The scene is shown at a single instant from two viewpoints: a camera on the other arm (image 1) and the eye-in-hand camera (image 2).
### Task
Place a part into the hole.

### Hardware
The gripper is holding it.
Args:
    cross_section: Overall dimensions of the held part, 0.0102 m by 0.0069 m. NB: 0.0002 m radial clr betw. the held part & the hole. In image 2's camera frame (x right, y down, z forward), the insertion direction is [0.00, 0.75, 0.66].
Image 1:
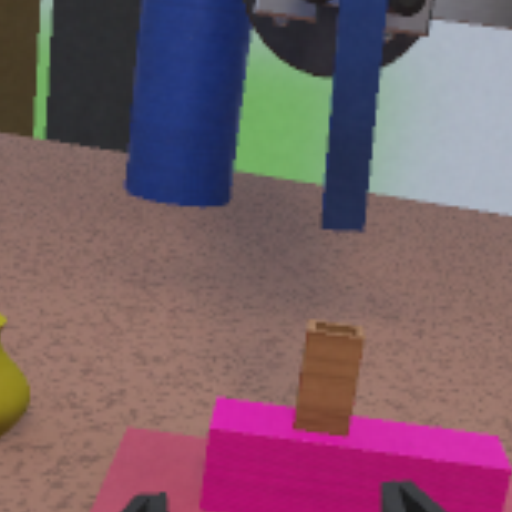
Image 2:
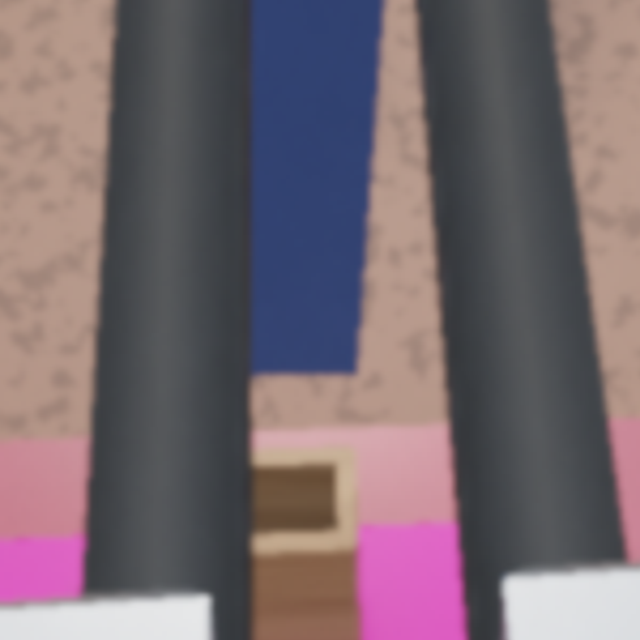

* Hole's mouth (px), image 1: (336, 328)
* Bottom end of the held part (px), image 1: (342, 226)
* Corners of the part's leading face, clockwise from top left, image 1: (320, 221), (362, 224), (364, 232), (321, 229)
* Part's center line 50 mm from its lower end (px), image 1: (362, 5)
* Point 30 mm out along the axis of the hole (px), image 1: (355, 209)
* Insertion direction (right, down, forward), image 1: [-0.12, 0.92, 0.37]
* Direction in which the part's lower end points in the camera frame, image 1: [-0.05, 0.90, 0.44]
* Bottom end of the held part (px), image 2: (299, 343)
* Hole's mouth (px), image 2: (282, 498)
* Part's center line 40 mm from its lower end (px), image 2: (315, 11)
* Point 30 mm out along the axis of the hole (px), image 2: (267, 313)
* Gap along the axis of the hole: 25 mm
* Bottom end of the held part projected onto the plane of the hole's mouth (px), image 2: (309, 498)
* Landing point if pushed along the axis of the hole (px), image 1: (326, 327)
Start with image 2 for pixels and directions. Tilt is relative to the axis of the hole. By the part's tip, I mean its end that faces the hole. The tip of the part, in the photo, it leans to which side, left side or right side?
left
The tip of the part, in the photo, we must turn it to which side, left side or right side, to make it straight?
right
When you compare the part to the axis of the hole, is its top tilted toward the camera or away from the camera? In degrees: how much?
Away, 4°
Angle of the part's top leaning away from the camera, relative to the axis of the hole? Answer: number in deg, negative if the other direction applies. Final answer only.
+4
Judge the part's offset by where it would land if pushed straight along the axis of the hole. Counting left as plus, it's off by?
-3 mm
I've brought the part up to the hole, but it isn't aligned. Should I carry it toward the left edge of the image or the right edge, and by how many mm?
The left edge, 3 mm
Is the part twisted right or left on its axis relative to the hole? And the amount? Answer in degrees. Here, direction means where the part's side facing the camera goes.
Right, 1°
